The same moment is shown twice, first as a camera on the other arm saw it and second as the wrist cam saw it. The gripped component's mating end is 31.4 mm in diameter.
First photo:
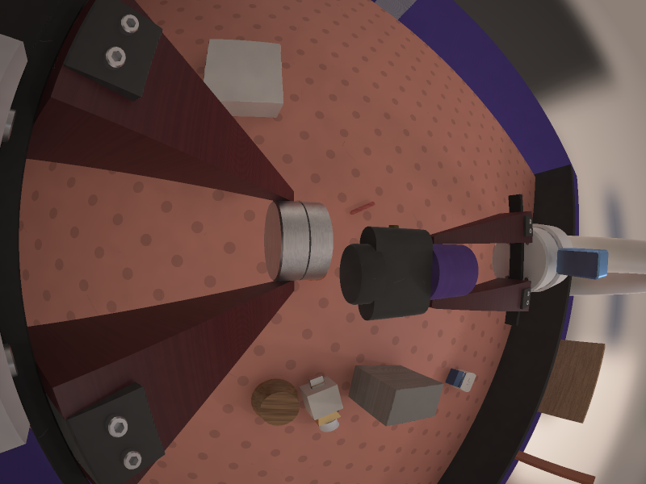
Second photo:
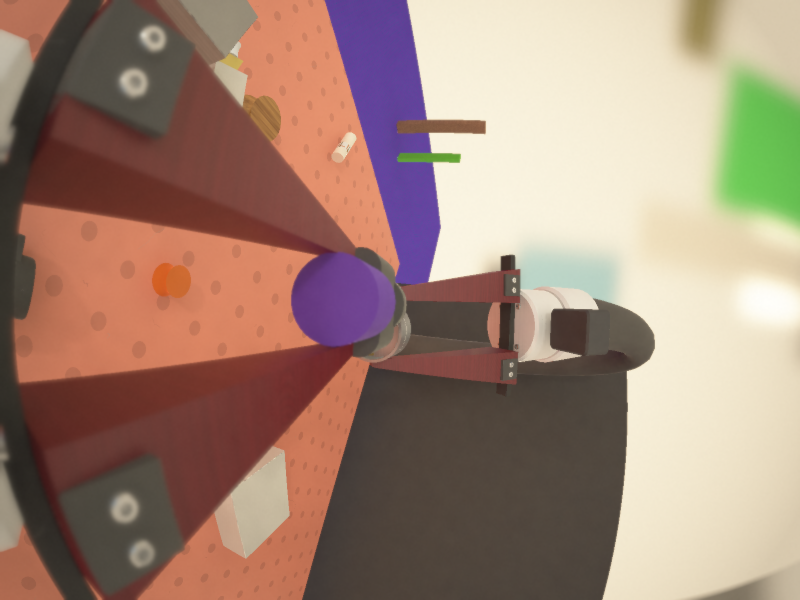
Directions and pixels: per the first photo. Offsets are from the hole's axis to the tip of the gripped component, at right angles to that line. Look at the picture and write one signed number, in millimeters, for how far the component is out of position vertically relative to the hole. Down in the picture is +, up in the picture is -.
+17.9 mm
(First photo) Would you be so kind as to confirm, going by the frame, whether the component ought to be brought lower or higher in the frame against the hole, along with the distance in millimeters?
Higher, 17.9 mm
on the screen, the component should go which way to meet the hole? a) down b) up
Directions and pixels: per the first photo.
b
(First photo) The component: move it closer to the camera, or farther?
Farther
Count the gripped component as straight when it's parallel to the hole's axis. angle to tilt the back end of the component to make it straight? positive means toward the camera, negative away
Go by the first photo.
-7°
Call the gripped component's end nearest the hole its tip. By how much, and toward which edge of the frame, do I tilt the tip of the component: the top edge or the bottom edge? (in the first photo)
2° toward the bottom edge
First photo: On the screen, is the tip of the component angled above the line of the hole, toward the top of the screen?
Yes
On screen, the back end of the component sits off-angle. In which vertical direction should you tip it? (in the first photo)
Up
